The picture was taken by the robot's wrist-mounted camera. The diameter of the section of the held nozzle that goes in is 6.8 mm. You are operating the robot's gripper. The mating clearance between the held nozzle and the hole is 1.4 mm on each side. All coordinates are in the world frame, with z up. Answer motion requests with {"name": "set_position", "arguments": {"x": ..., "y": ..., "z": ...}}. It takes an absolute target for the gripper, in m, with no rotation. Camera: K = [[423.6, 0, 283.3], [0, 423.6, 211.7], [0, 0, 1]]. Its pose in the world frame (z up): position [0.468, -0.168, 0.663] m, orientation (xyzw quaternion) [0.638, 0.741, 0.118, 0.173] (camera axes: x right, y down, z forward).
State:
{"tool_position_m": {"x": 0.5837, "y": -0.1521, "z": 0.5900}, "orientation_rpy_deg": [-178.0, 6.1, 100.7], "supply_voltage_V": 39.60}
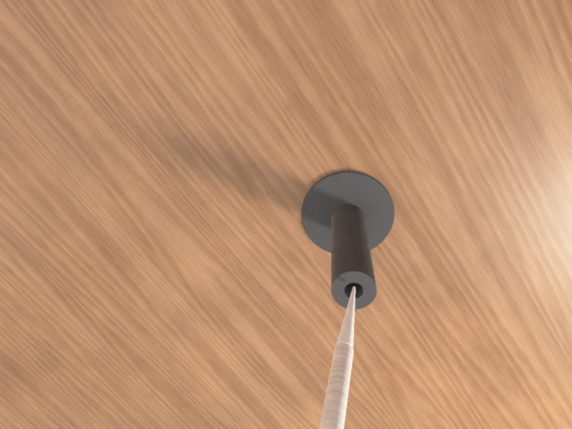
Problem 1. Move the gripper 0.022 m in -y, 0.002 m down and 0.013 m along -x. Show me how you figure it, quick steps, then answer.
Now at {"x": 0.5837, "y": -0.1521, "z": 0.5900}
Move by {"x": -0.0130, "y": -0.0220, "z": -0.0020}
x: 0.5837 - 0.0130 = 0.5707
y: -0.1521 - 0.0220 = -0.1741
z: 0.5900 - 0.0020 = 0.5880
Answer: {"name": "set_position", "arguments": {"x": 0.5707, "y": -0.1741, "z": 0.5880}}
